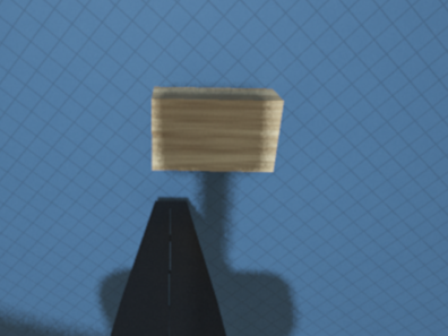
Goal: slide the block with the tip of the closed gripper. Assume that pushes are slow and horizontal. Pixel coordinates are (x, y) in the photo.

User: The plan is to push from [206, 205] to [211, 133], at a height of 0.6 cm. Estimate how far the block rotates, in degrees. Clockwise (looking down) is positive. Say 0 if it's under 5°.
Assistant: 0
